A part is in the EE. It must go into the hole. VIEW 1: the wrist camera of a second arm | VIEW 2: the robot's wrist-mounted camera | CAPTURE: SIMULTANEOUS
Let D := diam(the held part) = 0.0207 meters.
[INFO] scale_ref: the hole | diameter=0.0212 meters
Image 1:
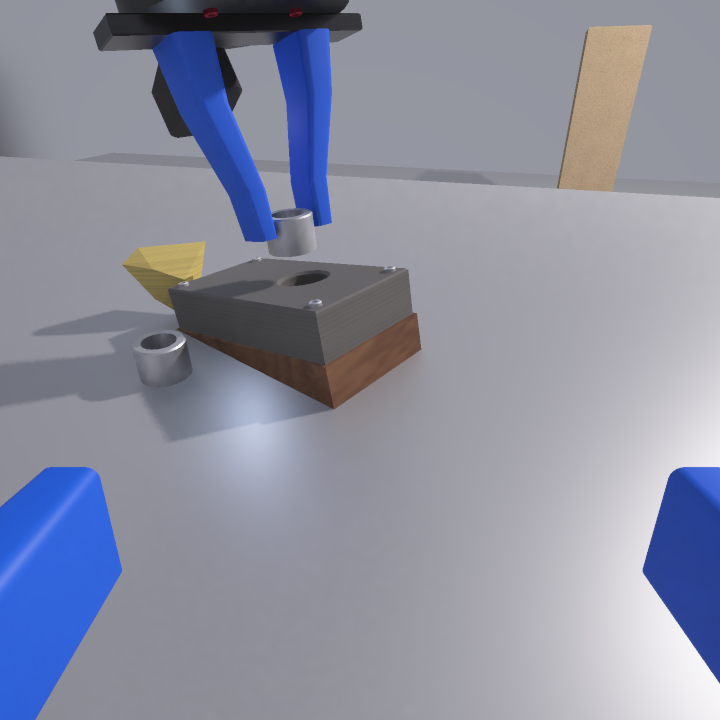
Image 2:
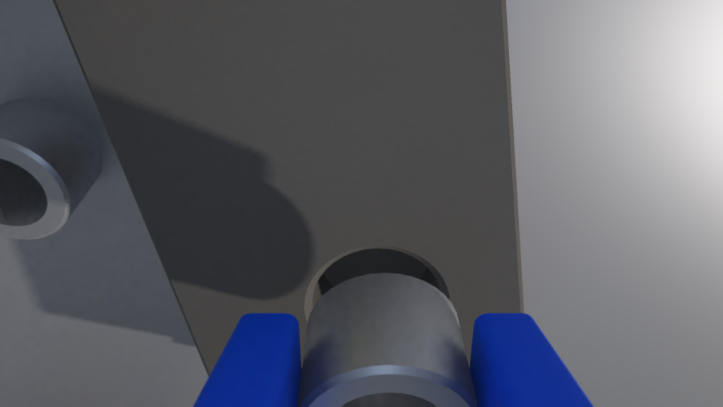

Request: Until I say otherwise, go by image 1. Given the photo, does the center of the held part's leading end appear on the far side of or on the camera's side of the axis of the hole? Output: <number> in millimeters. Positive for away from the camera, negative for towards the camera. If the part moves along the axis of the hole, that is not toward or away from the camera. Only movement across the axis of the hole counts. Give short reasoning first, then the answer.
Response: Image 1: leading end at (292, 249), hole at (303, 277)
Image 2: leading end at (382, 332), hole at (377, 308)
Let g be the gap along the axis, d the offset away from image 1's camera, and s the offset to the right in image 1
s ≈ -2.3 mm
In image 1 it looks 12.7 mm out along the axis: 0.97 g + 0.24 d = 12.7
In image 2 it looks 3.2 mm out along the axis: 0.6 g - 0.66 d + 0.44 s = 3.2
Solving: g = 12.0 mm, d = 4.5 mm
Final answer: 4.5

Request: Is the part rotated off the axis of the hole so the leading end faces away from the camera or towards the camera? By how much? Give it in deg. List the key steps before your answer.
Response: If it were straight, the part would be seen about 79° from end-on
It's seen about 74° from end-on
Its rear end leans 79 - 74 = 5° towards the camera, so its leading end points away from the camera
Final answer: 5° away

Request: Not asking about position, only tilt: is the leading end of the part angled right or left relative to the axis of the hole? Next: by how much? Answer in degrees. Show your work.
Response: Leading end at (292, 249)
10 mm back along its center line: (289, 226)
If it were straight, that would be at (288, 226)
The difference has a component of 1.0 px right
At about 2.37 px/mm, that's 1.0 / 2.37 = 0.4 mm
Its rear end leans asin(0.4 / 10) = 2° that way, so its leading end points left
Final answer: 2° left

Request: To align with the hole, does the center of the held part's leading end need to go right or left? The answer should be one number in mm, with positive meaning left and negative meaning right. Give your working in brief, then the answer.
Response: Leading end at (292, 249), hole at (303, 277)
Gap along the axis ≈ 12.0 mm
Pushed straight in, it lands at (298, 276)
Its miss has a component of 5.3 px left
Scale that way ≈ 2.28 px/mm
Offset = 5.3 / 2.28 = 2.3 mm
Final answer: -2.3
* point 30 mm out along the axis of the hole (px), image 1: (290, 207)
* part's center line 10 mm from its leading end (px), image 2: (385, 393)
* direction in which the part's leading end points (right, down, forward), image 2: [0.00, -0.52, 0.85]
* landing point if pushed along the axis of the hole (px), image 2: (379, 282)
